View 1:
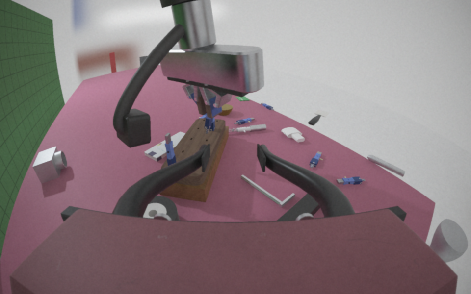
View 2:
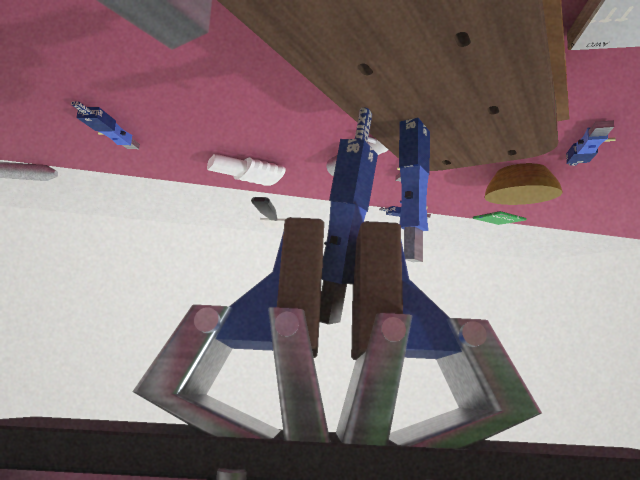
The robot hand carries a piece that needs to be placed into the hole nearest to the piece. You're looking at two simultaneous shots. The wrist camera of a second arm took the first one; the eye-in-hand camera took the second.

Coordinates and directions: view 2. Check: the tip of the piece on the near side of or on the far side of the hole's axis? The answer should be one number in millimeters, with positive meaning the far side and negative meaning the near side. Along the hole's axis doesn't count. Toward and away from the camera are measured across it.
1
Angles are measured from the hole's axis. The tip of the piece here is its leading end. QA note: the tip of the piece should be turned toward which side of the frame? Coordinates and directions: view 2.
Left
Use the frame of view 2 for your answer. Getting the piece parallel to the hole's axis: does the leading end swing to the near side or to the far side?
Far side
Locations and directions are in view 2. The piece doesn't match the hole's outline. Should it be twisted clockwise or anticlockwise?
anticlockwise
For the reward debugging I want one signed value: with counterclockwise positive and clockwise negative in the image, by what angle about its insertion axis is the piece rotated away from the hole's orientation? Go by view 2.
-9°
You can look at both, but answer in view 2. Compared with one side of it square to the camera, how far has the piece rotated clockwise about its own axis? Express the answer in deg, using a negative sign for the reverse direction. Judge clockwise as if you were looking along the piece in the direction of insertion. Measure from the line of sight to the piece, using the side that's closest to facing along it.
-22
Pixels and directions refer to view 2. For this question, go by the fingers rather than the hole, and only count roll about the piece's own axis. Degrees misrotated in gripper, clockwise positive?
-25°
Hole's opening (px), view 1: (206, 140)
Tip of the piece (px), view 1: (206, 133)
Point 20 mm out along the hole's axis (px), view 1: (206, 127)
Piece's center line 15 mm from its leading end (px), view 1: (208, 123)
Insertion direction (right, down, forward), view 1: [-0.03, 0.85, 0.53]
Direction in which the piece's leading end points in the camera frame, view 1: [-0.20, 0.83, 0.51]
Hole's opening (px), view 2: (365, 69)
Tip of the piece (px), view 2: (366, 111)
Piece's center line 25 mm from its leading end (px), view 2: (347, 214)
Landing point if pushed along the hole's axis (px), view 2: (367, 72)
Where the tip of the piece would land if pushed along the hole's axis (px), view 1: (207, 139)
